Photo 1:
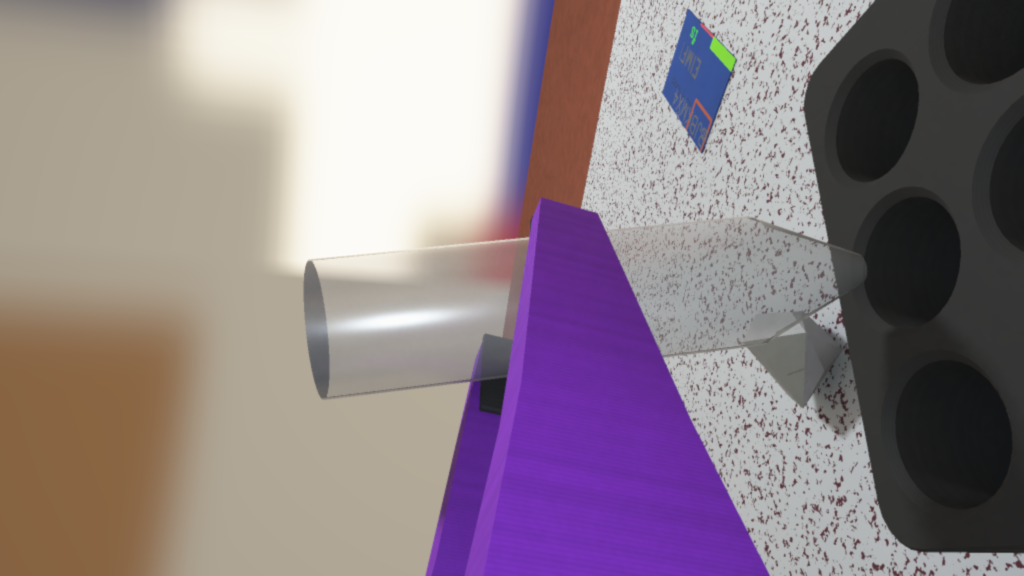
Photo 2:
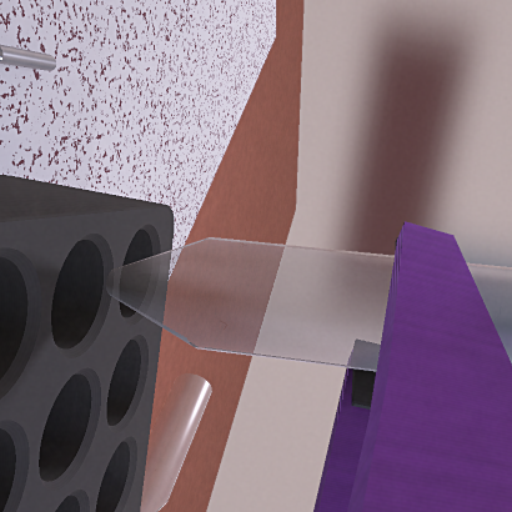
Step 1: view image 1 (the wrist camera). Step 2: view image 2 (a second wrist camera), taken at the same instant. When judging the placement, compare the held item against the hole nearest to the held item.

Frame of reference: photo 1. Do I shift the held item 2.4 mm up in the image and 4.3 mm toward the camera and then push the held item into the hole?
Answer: No. Tilt the held item's rear end 10° up in the image, pivoting on its leading end. Then make that move, and guide it straight in.
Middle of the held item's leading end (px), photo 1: [856, 269]
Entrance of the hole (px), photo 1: [899, 261]
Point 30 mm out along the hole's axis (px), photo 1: [775, 250]
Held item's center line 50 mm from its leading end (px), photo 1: [644, 292]
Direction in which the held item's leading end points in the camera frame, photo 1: [0.99, -0.11, 0.13]
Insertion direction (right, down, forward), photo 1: [0.98, 0.07, 0.17]
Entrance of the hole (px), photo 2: [85, 295]
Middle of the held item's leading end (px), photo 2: [114, 282]
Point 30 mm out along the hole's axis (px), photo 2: [199, 316]
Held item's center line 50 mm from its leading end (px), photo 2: [298, 303]
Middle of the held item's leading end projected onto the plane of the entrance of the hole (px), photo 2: [87, 277]
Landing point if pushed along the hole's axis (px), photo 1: [884, 271]
